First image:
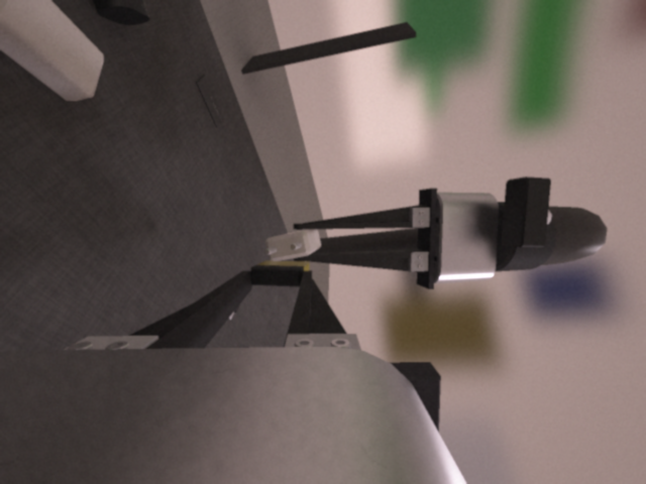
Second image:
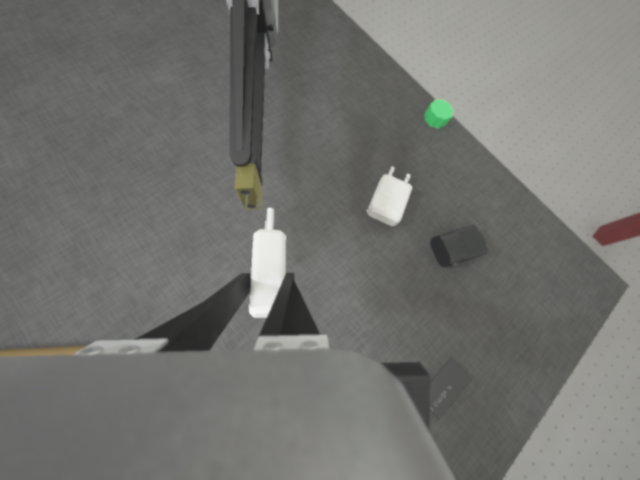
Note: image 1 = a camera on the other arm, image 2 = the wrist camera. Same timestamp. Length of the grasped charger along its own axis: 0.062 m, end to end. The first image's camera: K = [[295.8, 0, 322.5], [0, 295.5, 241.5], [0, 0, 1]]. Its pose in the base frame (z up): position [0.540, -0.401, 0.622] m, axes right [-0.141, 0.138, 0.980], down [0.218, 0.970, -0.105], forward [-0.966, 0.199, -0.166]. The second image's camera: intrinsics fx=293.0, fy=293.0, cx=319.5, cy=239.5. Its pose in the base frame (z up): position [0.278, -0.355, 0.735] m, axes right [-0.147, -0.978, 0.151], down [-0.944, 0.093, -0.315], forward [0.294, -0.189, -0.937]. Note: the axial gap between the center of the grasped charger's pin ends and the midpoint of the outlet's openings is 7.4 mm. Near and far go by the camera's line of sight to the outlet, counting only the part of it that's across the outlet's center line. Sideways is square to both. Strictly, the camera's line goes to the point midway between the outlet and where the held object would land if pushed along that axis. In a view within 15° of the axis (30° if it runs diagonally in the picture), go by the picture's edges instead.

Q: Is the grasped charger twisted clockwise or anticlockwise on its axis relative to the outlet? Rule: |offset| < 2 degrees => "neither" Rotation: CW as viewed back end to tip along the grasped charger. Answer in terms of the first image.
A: Clockwise
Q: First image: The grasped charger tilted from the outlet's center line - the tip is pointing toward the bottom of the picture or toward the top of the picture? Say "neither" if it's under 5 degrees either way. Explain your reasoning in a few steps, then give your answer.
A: Tip at [280, 249]
50 mm back along its center line: [298, 242]
If it were straight, that would be at [298, 242]
The difference has a component of 0.0 px toward the top of the picture
At about 1.19 px/mm, that's 0.0 / 1.19 = 0.0 mm
Its back end leans asin(0.0 / 50) = 0° that way
Answer: neither
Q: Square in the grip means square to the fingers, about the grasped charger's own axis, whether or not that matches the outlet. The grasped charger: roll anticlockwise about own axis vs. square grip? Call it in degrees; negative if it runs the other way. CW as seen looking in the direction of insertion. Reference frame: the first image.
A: -12
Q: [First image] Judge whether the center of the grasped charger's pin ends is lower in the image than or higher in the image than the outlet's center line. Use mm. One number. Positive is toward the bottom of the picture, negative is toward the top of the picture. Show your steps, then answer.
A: Tip at [280, 249], outlet at [287, 269]
Gap along the axis ≈ 7.4 mm
Pushed straight in, it lands at [276, 251]
Its miss has a component of 21.2 px toward the top of the picture
Scale that way ≈ 1.54 px/mm
Offset = 21.2 / 1.54 = 13.8 mm
Answer: -13.8
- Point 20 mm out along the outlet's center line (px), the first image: [295, 264]
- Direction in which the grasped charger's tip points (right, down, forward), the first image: [-0.17, 0.10, -0.98]
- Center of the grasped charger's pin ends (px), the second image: [269, 215]
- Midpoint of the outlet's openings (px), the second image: [249, 199]
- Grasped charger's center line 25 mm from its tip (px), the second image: [268, 252]
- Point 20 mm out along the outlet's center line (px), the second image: [247, 229]
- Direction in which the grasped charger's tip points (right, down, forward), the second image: [-0.02, -0.94, 0.33]
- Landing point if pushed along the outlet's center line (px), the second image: [269, 204]
